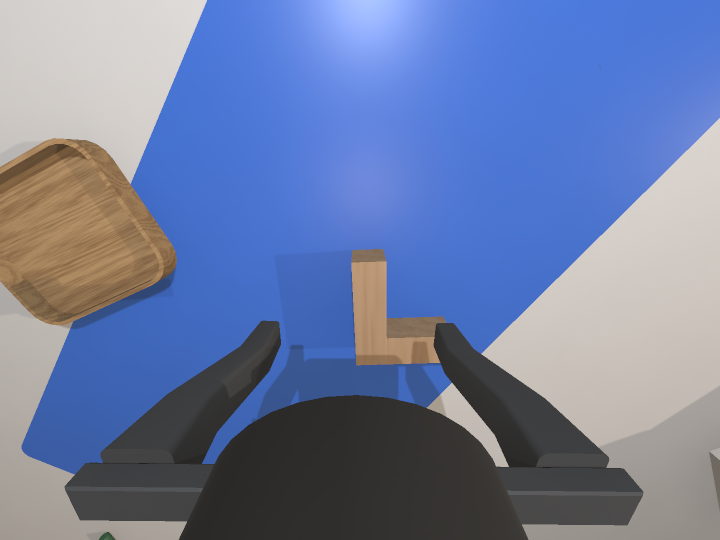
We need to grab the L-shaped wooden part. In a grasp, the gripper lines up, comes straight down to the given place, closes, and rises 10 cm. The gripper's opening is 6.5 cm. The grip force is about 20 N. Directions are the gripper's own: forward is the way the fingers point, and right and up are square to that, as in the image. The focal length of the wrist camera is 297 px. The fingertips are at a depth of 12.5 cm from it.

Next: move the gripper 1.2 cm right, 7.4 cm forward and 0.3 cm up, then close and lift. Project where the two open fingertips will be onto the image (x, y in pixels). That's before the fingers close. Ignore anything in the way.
[327, 267] and [427, 268]

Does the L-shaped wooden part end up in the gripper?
Yes.

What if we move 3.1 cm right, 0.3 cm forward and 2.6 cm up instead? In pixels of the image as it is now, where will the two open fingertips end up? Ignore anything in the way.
[355, 275] and [517, 277]

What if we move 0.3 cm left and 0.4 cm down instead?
[274, 340] and [426, 342]

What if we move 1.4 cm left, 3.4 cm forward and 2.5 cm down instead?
[273, 337] and [390, 339]
